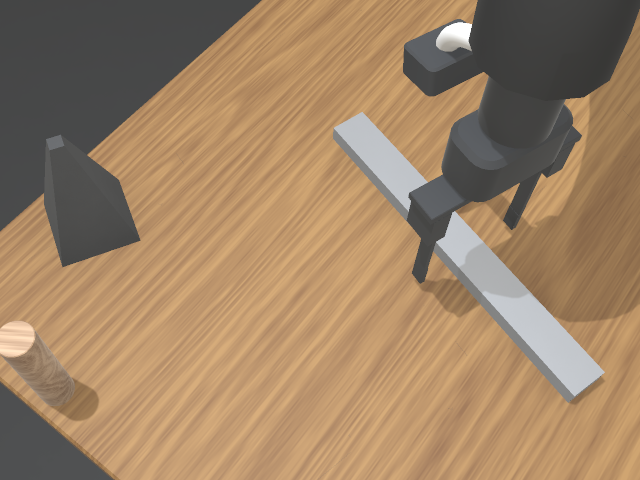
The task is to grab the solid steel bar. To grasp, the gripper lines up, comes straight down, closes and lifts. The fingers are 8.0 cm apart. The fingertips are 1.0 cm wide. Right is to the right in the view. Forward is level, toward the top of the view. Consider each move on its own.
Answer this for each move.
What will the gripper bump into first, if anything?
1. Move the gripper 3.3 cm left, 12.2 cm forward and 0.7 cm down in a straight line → The solid steel bar
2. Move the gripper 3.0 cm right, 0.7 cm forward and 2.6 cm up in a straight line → Nothing
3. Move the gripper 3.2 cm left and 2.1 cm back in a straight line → The solid steel bar
